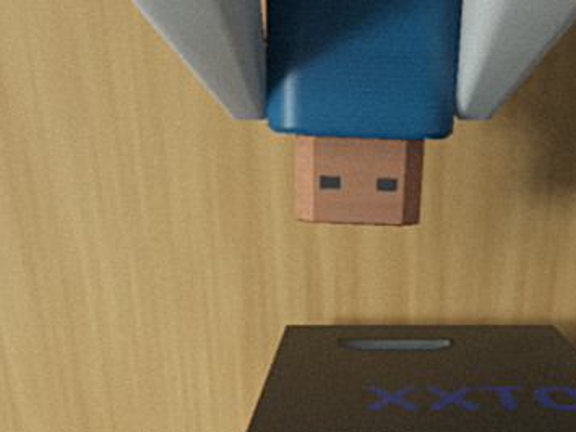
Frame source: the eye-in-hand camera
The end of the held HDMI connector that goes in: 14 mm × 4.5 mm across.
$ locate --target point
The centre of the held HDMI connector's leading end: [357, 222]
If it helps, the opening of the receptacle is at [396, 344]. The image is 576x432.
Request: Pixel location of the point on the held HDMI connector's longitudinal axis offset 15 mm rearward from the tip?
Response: [362, 72]

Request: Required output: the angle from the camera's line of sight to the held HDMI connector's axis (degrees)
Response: 82.7°

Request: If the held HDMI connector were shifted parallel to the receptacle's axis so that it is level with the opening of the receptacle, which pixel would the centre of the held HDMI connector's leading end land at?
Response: [357, 370]

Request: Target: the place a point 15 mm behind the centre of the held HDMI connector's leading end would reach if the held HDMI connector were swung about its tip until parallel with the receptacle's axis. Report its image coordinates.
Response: [357, 72]

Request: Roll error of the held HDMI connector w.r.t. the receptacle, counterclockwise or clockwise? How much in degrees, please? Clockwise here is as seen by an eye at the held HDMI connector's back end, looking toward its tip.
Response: 0.0°

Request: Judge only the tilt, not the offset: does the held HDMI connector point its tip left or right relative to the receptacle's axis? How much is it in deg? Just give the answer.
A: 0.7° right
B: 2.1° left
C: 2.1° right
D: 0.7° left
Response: B

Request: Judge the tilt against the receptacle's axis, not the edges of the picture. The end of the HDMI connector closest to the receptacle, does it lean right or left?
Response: It leans left.

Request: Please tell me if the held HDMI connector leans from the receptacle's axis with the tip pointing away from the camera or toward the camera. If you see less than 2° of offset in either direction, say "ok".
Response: ok

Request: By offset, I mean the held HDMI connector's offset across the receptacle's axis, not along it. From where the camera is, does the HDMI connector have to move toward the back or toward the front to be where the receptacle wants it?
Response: back

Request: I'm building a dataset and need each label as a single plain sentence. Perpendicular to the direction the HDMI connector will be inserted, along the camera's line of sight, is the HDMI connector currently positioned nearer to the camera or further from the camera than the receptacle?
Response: It is positioned nearer to the camera.

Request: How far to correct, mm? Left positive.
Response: -4.9 mm
